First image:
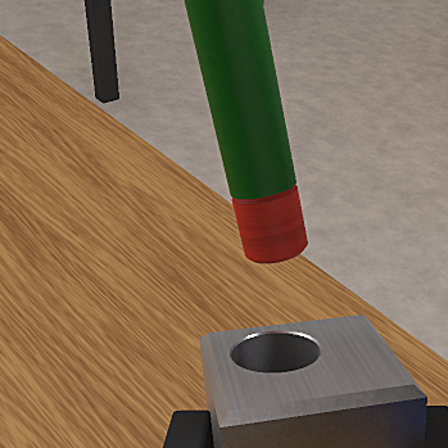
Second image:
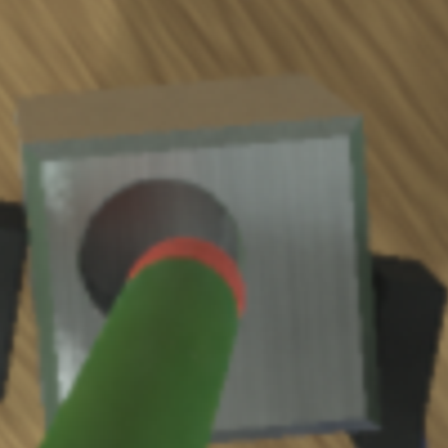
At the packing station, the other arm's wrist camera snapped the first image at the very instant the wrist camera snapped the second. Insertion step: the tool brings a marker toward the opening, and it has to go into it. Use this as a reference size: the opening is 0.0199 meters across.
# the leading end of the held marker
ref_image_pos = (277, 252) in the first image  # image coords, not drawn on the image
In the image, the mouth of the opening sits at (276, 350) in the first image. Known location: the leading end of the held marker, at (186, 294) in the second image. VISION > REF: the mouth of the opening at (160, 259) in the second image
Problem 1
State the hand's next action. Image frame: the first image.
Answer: Swing the marker's back end 9.0 degrees to the right, pivoting on its leading end. Then guide it straight in.
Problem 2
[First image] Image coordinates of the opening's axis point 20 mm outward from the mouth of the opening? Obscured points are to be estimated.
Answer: (271, 265)
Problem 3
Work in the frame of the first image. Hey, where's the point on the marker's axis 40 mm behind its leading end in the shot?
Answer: (233, 45)
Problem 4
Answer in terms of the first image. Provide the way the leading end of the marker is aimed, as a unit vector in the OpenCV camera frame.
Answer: [0.17, 0.85, 0.50]
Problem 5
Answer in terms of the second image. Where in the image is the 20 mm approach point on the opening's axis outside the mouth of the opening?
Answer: (173, 289)
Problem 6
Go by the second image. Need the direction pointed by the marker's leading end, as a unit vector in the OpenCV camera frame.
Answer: [0.11, -0.17, 0.98]
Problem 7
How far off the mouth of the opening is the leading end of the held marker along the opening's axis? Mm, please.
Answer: 22.8 mm
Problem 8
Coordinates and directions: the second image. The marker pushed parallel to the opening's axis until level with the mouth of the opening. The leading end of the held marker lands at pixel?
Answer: (170, 259)
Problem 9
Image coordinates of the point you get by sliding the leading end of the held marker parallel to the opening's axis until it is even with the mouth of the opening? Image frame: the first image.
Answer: (281, 350)
